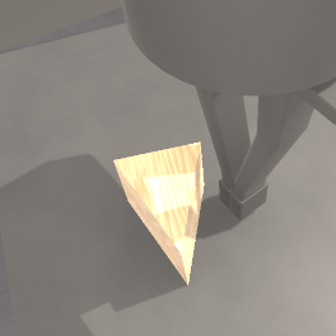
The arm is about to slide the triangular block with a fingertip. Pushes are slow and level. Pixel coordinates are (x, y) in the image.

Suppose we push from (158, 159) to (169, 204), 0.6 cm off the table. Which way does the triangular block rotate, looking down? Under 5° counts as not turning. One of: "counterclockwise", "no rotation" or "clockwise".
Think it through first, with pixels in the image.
In the image, it goes mostly down.
The center of mass is at (169, 203). Projected to the push's height, it's at (172, 216).
The push's line passes through the center of mass.
Pushing down, through the center of mass, slides it with almost no turn.
Answer: no rotation
